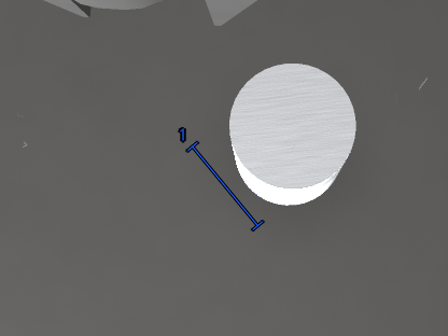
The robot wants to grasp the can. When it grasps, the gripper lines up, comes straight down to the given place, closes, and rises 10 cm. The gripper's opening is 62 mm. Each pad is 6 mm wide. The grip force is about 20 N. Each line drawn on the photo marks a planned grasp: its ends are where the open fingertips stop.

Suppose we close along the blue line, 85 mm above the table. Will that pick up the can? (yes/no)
no
